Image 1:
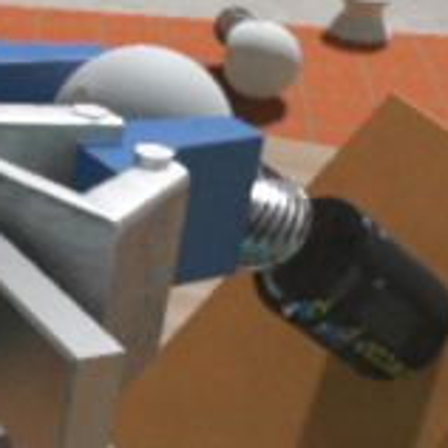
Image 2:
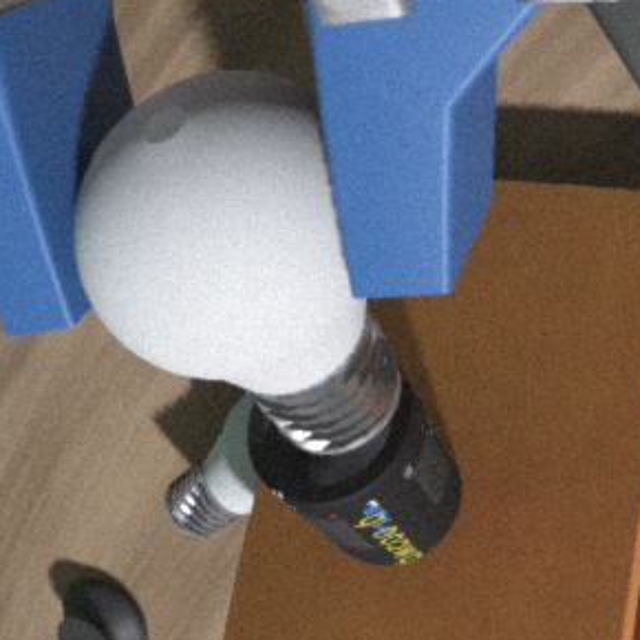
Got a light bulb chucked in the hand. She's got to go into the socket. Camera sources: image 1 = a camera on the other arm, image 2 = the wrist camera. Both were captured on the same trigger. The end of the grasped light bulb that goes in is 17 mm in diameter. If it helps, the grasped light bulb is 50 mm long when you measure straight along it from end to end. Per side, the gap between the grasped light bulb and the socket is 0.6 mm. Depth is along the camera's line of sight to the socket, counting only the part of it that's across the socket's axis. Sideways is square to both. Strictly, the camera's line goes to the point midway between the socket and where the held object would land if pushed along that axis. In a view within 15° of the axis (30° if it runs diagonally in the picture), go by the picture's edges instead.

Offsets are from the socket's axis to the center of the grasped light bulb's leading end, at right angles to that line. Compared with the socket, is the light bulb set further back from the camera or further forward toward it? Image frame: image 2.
Further forward

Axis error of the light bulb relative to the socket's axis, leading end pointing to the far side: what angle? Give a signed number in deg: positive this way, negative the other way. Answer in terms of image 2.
-2

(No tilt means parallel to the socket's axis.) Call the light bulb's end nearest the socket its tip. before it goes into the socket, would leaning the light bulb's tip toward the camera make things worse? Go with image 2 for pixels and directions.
yes

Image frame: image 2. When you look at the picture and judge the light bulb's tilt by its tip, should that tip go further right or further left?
The tip should go further right.

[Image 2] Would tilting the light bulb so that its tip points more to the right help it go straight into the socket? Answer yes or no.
yes

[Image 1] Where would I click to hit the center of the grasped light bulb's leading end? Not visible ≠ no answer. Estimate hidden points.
(271, 227)

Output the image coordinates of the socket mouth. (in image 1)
(309, 255)

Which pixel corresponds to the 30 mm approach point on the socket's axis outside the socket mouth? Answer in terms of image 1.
(210, 177)

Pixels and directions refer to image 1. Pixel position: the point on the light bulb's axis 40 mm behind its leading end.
(120, 127)

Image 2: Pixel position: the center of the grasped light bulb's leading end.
(338, 395)

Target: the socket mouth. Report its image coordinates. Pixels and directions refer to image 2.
(327, 419)

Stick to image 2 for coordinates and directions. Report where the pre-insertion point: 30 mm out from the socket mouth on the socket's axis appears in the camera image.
(236, 310)

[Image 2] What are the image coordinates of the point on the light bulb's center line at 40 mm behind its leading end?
(208, 195)

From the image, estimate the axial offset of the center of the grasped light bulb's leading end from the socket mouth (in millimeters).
7 mm

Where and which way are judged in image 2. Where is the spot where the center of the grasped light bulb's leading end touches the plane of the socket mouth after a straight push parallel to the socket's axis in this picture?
(356, 418)

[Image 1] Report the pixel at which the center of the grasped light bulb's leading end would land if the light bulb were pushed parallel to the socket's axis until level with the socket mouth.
(294, 245)

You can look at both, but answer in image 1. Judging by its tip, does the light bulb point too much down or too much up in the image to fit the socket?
up

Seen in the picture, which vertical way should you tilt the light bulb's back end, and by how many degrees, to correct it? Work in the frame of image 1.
Up, 3°

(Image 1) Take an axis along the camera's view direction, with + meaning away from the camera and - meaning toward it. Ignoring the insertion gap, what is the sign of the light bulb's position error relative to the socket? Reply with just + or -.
+

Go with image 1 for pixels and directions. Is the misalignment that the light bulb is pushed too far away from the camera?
Yes
